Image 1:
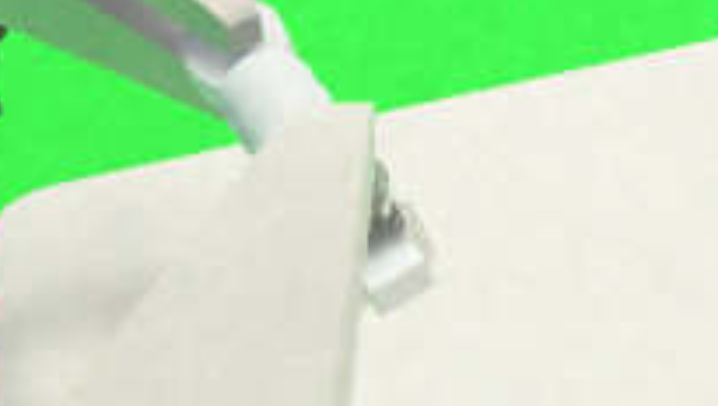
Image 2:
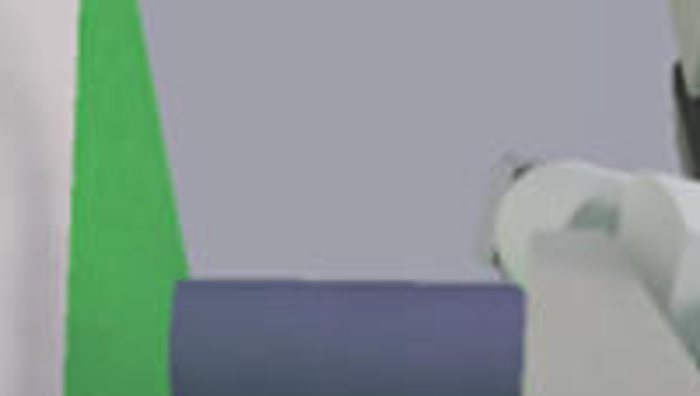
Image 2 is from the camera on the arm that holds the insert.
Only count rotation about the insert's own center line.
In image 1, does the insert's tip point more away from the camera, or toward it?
toward
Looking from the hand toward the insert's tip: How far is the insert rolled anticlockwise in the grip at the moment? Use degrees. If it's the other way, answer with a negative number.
-14
